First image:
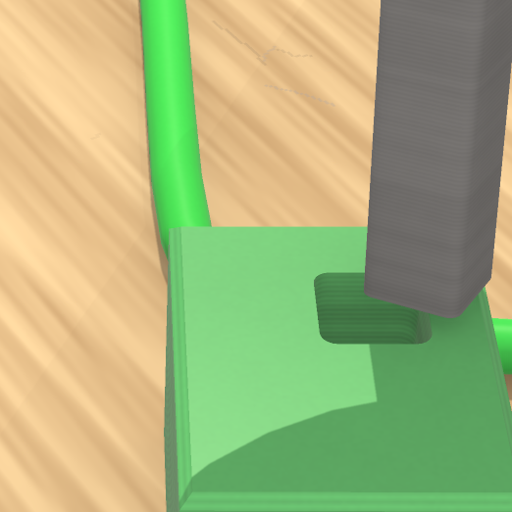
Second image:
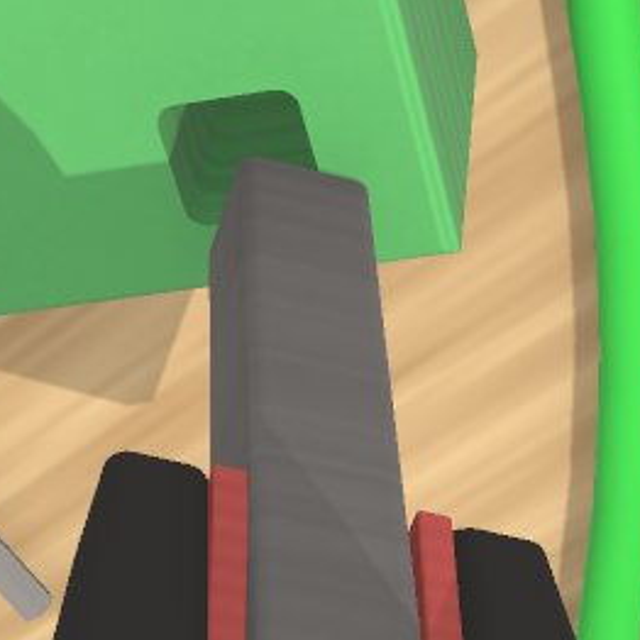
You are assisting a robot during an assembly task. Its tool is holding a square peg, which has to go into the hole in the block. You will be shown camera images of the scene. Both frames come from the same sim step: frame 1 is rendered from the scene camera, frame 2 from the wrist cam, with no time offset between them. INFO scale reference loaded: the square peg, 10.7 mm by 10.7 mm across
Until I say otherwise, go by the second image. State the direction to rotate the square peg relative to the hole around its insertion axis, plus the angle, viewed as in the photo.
counterclockwise, 30°
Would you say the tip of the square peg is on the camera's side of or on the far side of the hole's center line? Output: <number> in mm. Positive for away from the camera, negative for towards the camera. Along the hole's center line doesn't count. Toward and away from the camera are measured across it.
4.4
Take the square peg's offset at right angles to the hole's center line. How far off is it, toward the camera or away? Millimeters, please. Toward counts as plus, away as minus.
-4.4 mm
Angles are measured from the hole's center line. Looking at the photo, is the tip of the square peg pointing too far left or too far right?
It's pointing too far left.
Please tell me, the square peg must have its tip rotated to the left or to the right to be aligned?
To the right.
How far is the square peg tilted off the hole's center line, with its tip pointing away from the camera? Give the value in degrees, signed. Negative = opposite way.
4
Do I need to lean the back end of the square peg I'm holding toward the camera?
No.
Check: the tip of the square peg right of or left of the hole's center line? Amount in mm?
4.7 mm right
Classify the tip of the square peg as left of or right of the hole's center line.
right
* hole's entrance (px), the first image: (372, 307)
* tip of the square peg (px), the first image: (427, 283)
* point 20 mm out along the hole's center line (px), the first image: (388, 151)
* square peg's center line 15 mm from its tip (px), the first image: (437, 156)
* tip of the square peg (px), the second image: (288, 224)
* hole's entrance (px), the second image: (241, 159)
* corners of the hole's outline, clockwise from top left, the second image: (151, 108), (294, 86), (329, 208), (190, 228)
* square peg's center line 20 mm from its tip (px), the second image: (297, 373)
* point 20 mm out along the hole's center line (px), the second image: (206, 312)
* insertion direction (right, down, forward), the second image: [0.11, -0.55, 0.83]
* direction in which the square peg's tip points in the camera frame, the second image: [-0.03, -0.51, 0.86]
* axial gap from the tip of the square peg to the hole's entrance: 1.2 mm
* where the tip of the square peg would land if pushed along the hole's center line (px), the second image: (289, 216)
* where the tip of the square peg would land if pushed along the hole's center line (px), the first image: (426, 292)
